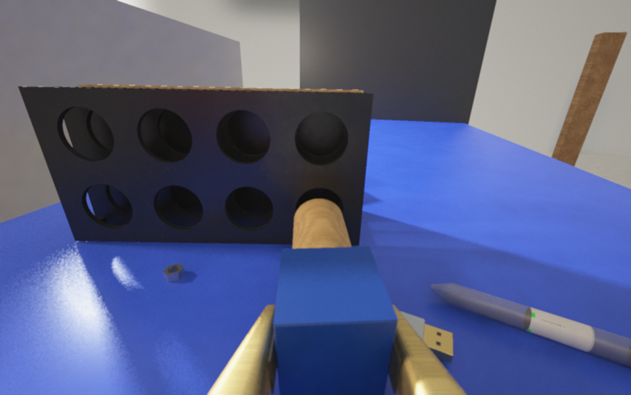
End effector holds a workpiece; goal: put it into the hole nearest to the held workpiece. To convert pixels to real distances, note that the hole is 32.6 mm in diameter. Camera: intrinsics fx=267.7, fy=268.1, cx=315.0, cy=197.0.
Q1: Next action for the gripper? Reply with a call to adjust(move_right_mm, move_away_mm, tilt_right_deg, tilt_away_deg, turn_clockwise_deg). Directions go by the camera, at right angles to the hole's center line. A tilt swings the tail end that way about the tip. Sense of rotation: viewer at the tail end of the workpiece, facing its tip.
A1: adjust(1.0, -2.0, -2, -3, 0)

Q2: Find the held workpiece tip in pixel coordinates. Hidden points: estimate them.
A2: x=318, y=219

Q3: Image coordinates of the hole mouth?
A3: x=319, y=210

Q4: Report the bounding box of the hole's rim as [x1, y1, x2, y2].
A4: [295, 188, 343, 231]

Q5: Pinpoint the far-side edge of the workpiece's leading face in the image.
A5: x=318, y=237

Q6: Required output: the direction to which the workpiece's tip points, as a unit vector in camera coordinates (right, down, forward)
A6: [-0.04, -0.42, 0.91]

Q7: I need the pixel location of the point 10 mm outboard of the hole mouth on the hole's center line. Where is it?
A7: x=319, y=217

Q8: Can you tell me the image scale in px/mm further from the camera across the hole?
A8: 1.4

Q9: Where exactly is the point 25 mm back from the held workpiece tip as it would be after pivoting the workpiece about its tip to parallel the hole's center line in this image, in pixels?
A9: x=318, y=239

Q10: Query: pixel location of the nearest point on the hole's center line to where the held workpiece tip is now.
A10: x=319, y=216

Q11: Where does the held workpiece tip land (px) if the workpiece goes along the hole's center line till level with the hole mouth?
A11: x=318, y=213
